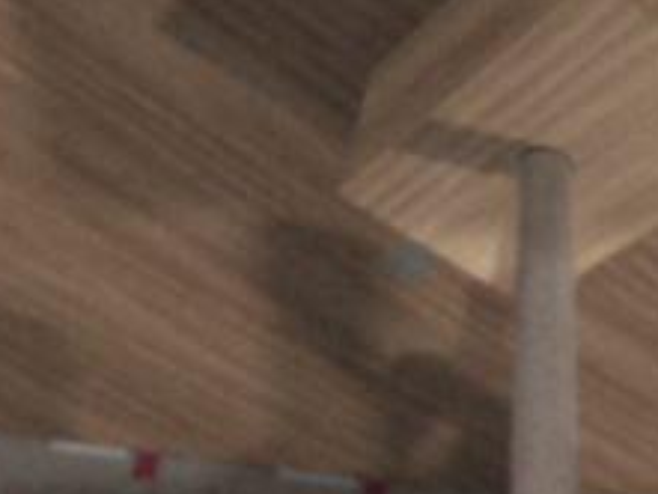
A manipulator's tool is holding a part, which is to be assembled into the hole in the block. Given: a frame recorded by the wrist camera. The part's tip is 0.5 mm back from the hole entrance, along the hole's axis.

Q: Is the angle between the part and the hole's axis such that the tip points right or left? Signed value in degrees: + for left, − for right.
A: 6
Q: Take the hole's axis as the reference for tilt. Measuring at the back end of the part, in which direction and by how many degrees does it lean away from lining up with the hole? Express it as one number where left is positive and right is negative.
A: -6°
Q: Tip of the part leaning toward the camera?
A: No
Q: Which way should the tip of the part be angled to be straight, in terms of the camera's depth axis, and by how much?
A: Toward the camera, 2°
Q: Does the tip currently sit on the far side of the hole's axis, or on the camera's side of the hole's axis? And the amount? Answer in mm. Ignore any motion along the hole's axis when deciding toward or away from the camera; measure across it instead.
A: 0 mm
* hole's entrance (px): (544, 166)
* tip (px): (544, 169)
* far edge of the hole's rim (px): (541, 186)
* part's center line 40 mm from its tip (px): (544, 421)
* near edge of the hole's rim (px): (547, 146)
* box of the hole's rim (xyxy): [515, 146, 573, 186]
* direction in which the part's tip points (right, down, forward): [0.00, -0.77, 0.64]
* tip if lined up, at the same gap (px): (544, 169)
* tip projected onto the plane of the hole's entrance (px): (544, 166)
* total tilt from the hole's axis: 6°
